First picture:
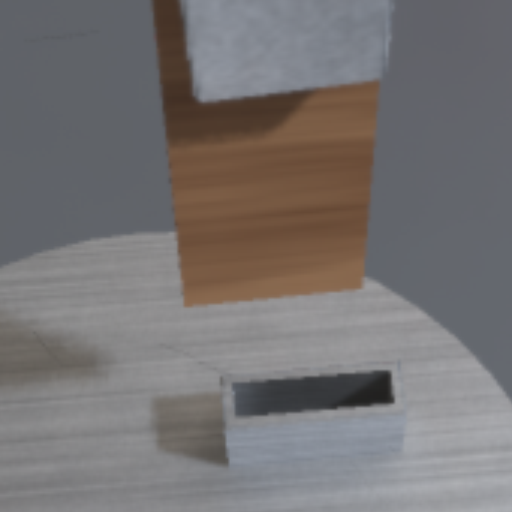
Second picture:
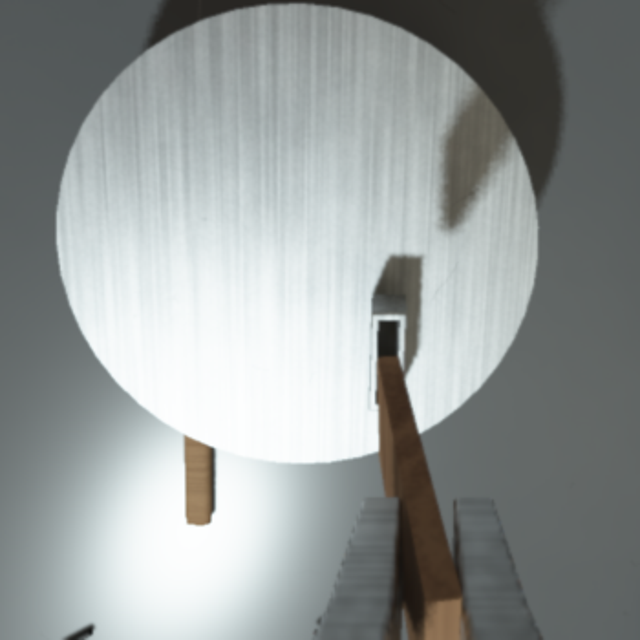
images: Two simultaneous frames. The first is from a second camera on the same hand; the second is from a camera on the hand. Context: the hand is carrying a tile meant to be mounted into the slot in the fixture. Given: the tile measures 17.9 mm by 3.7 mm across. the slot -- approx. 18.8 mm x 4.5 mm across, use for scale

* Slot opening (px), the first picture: (313, 393)
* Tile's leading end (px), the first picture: (271, 284)
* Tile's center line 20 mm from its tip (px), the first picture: (269, 140)
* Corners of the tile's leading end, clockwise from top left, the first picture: (181, 279), (356, 261), (362, 290), (184, 308)
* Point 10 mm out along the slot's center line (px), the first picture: (312, 351)
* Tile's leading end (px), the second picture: (388, 404)
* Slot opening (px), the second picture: (387, 363)
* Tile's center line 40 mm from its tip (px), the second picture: (425, 587)
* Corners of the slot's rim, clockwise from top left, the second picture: (377, 319), (400, 319), (396, 405), (374, 405)
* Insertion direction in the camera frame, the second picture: [-0.06, -0.22, 0.97]
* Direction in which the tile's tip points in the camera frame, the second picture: [-0.16, -0.26, 0.95]
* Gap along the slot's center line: 24 mm
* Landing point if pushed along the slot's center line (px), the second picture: (387, 344)
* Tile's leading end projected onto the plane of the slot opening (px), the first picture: (278, 396)

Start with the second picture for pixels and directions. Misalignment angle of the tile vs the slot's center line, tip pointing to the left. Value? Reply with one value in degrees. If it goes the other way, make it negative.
+6

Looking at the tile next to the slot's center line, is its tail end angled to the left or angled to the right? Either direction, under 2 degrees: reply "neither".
Right

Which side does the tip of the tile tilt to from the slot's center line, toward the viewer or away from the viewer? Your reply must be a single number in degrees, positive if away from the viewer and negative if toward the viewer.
-2

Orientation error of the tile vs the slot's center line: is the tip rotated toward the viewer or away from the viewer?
Toward

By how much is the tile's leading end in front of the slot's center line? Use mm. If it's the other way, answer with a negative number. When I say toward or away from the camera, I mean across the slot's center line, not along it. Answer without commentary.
+4

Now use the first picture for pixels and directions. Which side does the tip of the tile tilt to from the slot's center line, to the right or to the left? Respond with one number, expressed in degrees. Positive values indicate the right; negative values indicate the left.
-1
